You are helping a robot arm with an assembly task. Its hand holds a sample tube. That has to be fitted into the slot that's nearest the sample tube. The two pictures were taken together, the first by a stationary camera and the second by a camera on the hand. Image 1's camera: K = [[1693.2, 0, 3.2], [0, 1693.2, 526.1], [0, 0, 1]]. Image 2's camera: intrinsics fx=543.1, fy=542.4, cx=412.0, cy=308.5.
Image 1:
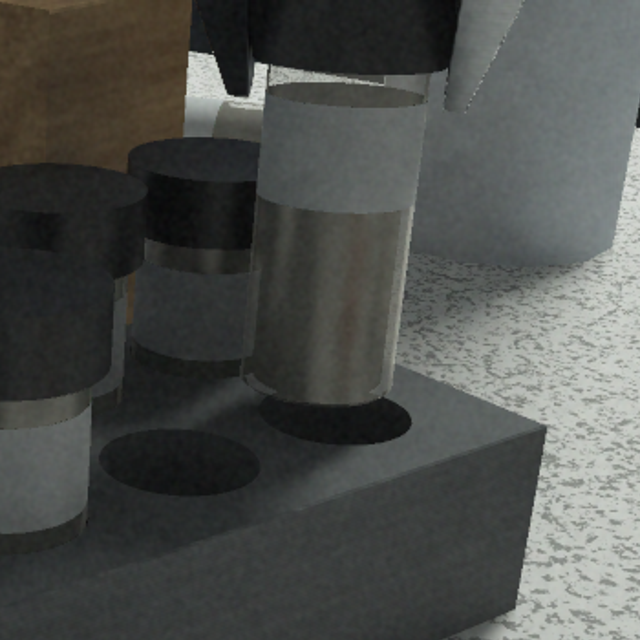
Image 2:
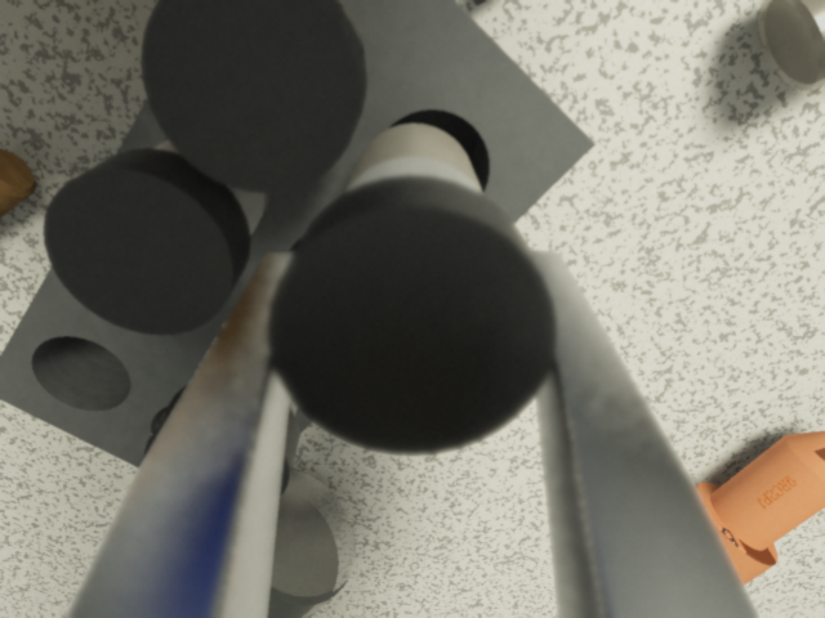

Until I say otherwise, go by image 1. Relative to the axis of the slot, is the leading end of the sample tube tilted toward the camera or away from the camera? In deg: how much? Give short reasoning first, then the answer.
If it were straight, the sample tube would be seen about 69° from end-on
It's seen about 72° from end-on
Its tail end leans 72 - 69 = 3° away from the camera, so its leading end points toward the camera
Final answer: toward, 3°
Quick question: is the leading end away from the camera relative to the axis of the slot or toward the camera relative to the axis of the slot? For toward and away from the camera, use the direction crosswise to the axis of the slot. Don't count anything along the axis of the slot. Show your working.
Image 1: leading end at x=314, y=385, slot at x=334, y=414
Image 2: leading end at x=413, y=185, slot at x=431, y=170
Let g be the gap along the axis, d the offset away from image 1's camera, and s the offset to the right in image 1
s ≈ -3.9 mm
In image 1 it looks 4.6 mm out along the axis: 0.92 g + 0.38 d = 4.6
In image 2 it looks 2.5 mm out along the axis: 0.29 g - 0.95 d + 0.07 s = 2.5
Solving: g = 5.5 mm, d = -1.2 mm
Final answer: toward
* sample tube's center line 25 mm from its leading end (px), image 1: x=330, y=240
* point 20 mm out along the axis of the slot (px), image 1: x=347, y=303
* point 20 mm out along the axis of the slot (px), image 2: x=434, y=202
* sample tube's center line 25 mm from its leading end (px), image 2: x=413, y=222
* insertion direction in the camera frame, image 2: [0.00, -0.52, 0.86]
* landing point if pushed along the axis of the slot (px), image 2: x=413, y=177
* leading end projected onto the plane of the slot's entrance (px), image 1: x=311, y=415
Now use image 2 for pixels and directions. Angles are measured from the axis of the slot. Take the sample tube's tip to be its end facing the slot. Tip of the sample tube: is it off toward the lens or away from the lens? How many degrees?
Away from the lens, 4°
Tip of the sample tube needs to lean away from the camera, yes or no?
No
